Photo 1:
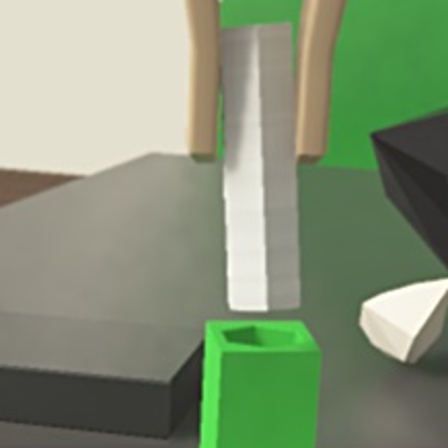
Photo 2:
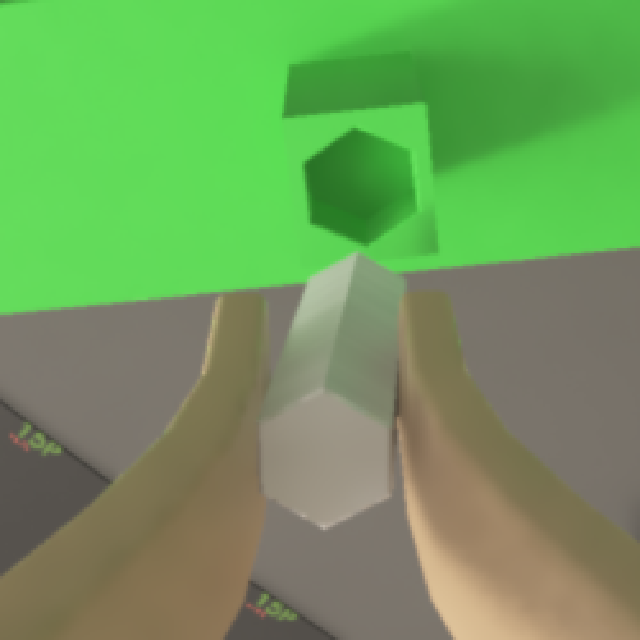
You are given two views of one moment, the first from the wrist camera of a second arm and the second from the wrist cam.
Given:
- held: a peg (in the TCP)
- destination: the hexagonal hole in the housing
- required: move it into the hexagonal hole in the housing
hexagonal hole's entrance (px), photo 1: (262, 336)
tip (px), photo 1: (264, 307)
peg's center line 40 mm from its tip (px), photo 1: (256, 63)
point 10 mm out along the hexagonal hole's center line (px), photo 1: (265, 280)
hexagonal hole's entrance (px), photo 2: (361, 187)
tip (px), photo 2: (358, 304)
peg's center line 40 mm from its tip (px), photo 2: (329, 433)
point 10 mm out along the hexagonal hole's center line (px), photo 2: (364, 214)
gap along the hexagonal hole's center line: 8.3 mm
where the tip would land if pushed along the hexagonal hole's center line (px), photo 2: (356, 278)
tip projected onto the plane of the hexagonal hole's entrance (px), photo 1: (261, 354)

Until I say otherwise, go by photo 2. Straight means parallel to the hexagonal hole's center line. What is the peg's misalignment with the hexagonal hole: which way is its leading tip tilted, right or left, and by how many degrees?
Right, 4.4 degrees

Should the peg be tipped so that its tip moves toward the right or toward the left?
Its tip should move toward the left.

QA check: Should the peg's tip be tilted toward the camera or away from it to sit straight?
The tip should be tilted 6.9° toward the camera.

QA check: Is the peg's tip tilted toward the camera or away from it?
The tip is tilted 6.9° away from the camera.

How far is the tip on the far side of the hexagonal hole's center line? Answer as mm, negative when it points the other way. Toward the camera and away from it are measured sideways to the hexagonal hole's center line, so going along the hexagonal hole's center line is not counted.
+11.7

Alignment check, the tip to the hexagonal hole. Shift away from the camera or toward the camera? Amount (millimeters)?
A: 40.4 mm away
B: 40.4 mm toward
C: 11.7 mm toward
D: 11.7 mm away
C

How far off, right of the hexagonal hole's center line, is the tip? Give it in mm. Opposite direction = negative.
-1.4

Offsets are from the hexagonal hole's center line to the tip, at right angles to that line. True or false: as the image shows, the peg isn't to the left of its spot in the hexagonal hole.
False

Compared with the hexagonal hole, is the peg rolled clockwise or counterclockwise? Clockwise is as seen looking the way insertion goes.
clockwise

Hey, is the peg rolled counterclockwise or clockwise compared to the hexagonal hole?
clockwise
